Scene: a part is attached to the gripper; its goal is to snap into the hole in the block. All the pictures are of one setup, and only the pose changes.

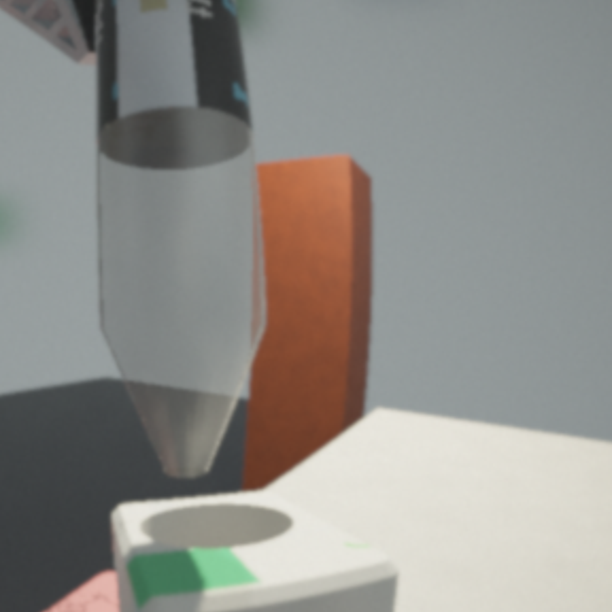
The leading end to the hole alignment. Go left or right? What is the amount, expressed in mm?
right, 5 mm

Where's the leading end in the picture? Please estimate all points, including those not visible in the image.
[186, 472]

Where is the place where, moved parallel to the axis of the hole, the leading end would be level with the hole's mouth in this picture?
[188, 533]

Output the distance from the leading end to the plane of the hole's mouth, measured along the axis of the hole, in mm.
12 mm

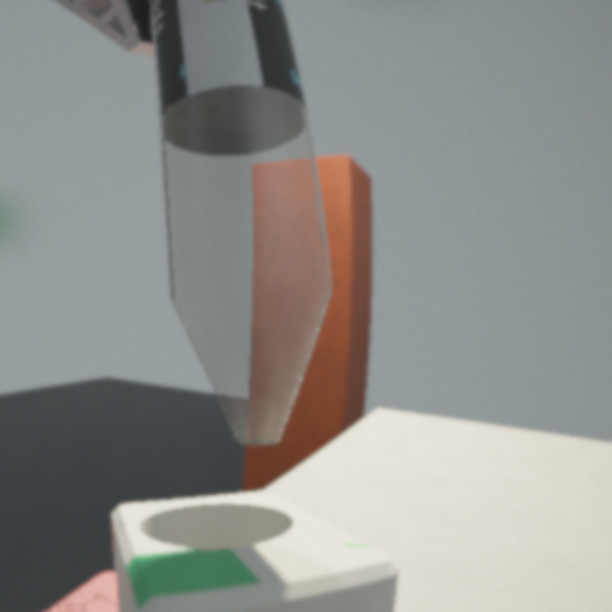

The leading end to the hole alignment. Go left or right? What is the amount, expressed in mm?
left, 8 mm

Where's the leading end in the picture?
[258, 441]

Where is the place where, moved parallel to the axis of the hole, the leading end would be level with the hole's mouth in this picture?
[259, 530]

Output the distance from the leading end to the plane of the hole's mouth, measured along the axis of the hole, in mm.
16 mm

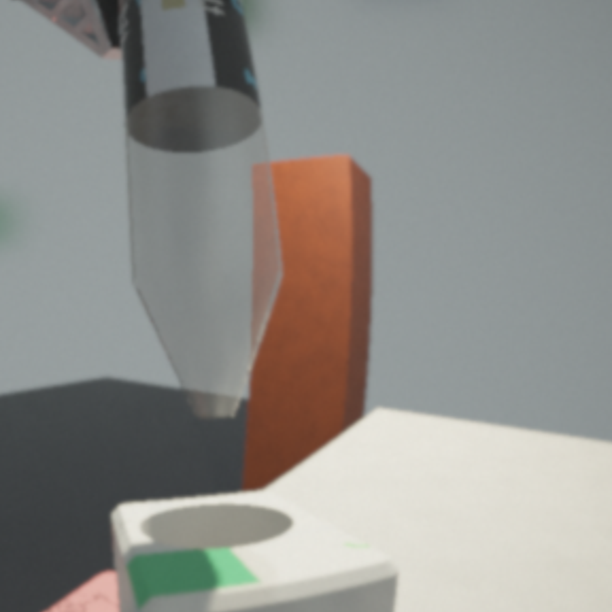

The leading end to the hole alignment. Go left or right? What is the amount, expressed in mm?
0 mm

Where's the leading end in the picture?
[214, 415]

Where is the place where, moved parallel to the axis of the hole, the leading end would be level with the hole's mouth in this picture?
[217, 522]

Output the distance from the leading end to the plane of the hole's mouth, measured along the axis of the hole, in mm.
21 mm

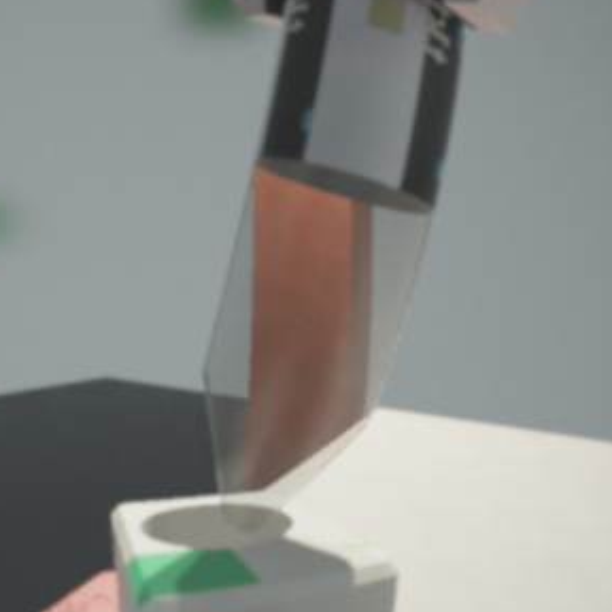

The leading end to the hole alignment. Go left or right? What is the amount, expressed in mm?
left, 5 mm

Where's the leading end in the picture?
[241, 519]

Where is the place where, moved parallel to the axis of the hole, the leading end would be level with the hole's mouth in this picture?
[241, 528]

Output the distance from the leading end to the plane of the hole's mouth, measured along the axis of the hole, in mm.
2 mm

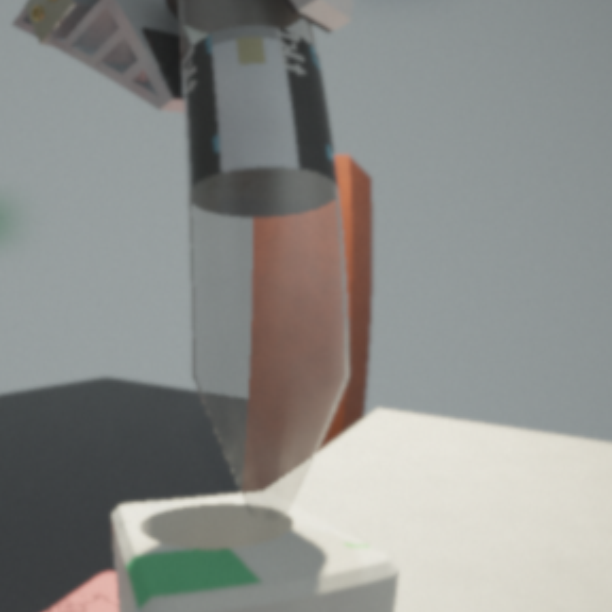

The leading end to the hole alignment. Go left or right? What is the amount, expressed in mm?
left, 10 mm

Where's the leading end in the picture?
[268, 513]

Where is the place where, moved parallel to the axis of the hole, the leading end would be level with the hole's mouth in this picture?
[268, 523]

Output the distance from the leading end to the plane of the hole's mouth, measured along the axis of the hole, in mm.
2 mm

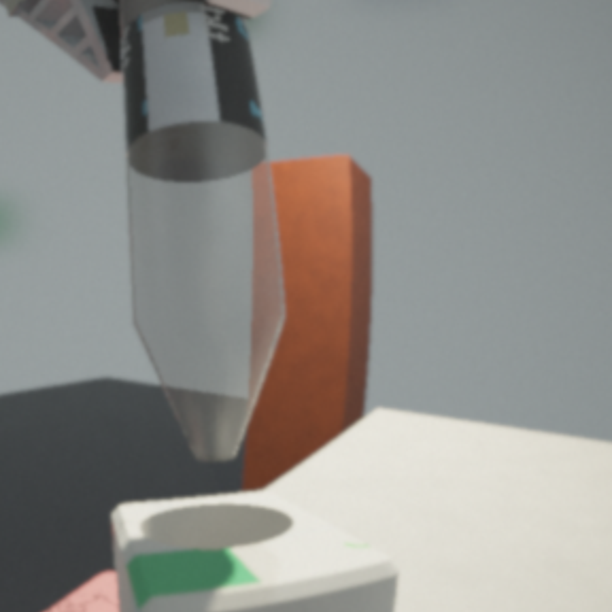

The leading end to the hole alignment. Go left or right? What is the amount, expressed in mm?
0 mm

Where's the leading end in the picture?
[215, 457]

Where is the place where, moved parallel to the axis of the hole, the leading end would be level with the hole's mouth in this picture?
[216, 522]

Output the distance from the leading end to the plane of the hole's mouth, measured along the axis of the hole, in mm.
13 mm

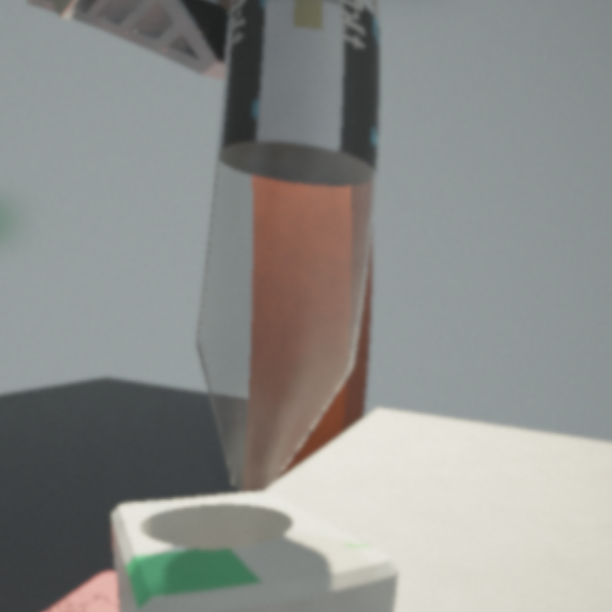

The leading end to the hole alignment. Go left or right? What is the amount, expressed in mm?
left, 7 mm

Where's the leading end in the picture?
[250, 485]

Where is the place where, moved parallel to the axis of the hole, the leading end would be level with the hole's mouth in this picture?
[250, 520]

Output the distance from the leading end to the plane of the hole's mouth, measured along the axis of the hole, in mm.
7 mm

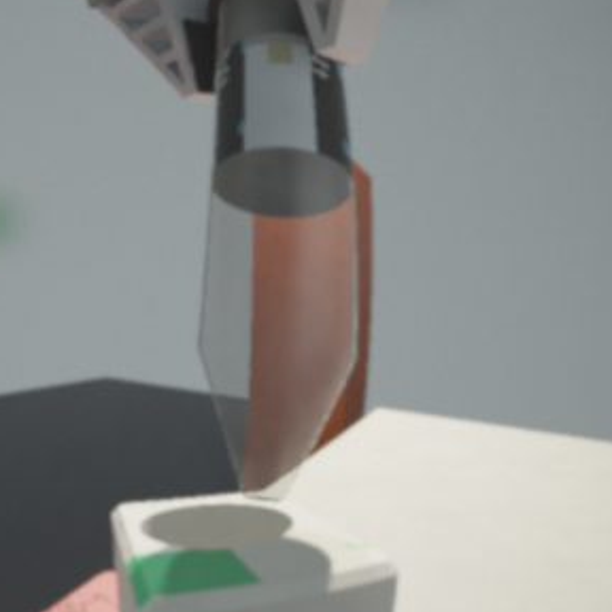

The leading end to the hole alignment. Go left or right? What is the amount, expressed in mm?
left, 9 mm

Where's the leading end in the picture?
[263, 499]

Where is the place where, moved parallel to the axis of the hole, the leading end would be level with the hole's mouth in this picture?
[263, 532]

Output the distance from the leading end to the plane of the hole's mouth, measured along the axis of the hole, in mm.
6 mm
